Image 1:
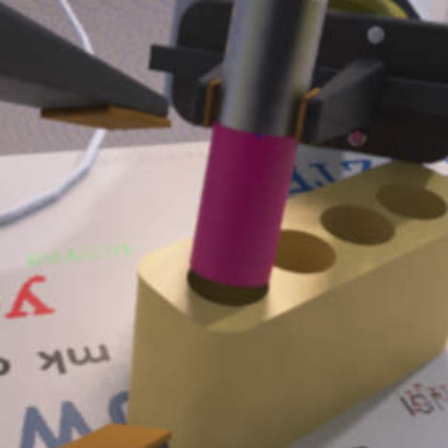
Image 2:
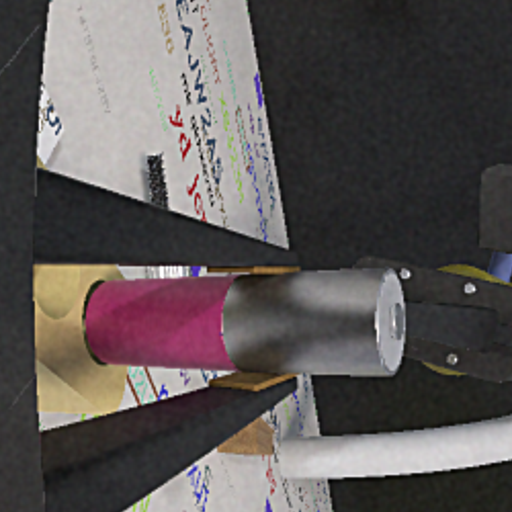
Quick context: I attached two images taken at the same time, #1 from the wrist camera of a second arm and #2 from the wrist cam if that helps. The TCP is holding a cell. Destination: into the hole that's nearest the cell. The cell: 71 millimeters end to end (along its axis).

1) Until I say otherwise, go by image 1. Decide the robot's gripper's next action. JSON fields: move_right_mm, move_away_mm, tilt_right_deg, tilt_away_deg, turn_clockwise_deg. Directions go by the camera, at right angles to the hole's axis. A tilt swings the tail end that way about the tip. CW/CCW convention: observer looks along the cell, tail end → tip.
{"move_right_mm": 0.0, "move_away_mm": 0.0, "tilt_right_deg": -2, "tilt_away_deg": -15, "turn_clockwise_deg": 0}
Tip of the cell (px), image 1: (229, 271)
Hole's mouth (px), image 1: (228, 280)
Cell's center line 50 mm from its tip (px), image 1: (266, 76)
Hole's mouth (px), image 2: (102, 322)
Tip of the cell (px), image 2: (113, 322)
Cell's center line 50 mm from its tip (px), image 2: (299, 322)
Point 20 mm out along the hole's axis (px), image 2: (177, 320)
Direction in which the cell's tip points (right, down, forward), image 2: [-0.90, 0.04, 0.43]
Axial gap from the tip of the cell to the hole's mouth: 2.9 mm
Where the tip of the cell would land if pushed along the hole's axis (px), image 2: (102, 322)
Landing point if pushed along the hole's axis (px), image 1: (228, 280)
